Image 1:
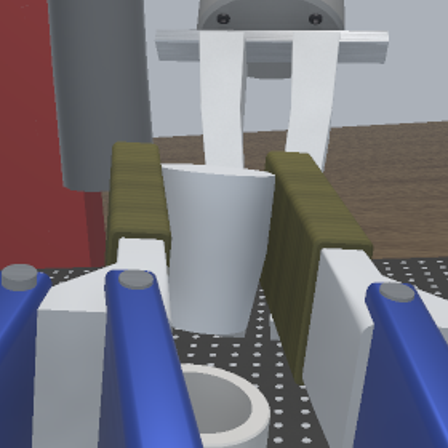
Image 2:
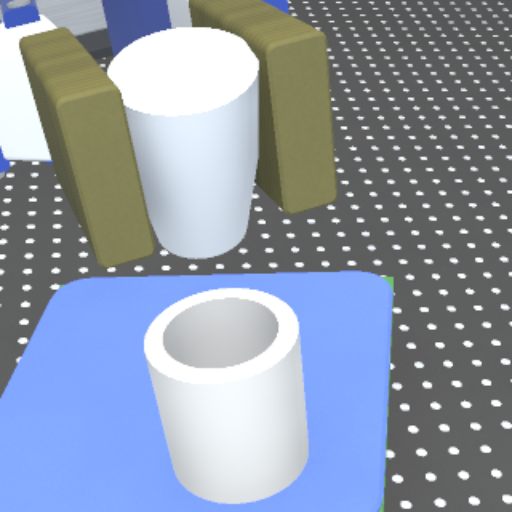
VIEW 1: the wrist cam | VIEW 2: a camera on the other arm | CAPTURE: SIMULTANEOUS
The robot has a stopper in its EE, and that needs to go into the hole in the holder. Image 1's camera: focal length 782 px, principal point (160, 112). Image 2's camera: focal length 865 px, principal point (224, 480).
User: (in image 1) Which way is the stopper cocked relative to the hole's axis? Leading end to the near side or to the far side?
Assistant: Near side
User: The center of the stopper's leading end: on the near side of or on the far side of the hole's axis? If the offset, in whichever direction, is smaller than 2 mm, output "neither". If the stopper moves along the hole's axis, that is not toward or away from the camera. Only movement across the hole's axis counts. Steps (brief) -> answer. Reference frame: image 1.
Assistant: Image 1: leading end at (204, 322), hole at (197, 400)
Image 2: leading end at (201, 227), hole at (220, 331)
Let g be the gap along the axis, d the offset away from image 1's camera, and s the offset to the right in image 1
s ≈ -0.1 mm
In image 1 it looks 14.8 mm out along the axis: 0.86 g + 0.52 d = 14.8
In image 2 it looks 19.2 mm out along the axis: 0.81 g - 0.58 d - 0.04 s = 19.2
Solving: g = 20.2 mm, d = -4.9 mm
Answer: Near side
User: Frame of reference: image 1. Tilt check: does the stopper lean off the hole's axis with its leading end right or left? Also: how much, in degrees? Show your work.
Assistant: Leading end at (204, 322)
30 mm back along its center line: (216, 172)
If it were straight, that would be at (219, 177)
The difference has a component of 3.1 px left
At about 5.12 px/mm, that's 3.1 / 5.12 = 0.6 mm
Its rear end leans asin(0.6 / 30) = 1° that way, so its leading end points right
Answer: Right, 1 deg
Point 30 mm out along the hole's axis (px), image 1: (210, 267)
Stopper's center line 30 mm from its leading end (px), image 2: (182, 72)
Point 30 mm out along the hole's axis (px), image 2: (196, 188)
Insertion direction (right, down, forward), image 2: [0.13, 0.69, 0.71]
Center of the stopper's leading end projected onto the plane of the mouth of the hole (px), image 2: (216, 318)
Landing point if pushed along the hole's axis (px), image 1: (196, 413)
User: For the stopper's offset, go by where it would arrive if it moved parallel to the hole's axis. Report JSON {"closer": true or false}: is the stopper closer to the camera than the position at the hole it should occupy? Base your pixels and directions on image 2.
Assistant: {"closer": false}
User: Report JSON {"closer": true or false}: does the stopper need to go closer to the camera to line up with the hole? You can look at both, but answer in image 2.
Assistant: {"closer": true}
